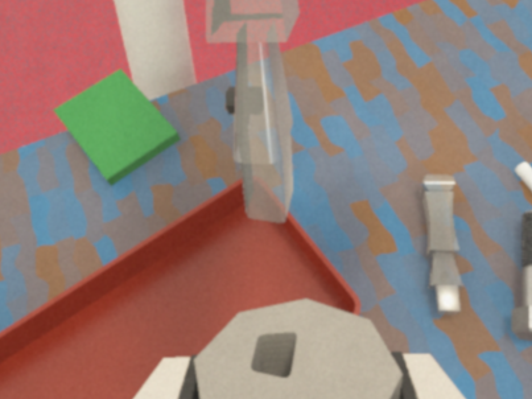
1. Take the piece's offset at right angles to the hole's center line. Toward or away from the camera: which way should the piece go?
Toward the camera
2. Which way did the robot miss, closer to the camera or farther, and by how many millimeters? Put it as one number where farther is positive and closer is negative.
+6.1 mm
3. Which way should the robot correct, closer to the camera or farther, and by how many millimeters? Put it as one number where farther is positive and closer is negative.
-6.1 mm
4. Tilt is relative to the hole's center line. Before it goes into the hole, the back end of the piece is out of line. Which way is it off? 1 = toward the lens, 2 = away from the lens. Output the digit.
1
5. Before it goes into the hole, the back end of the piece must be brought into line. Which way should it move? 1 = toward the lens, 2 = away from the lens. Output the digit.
2
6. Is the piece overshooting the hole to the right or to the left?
right
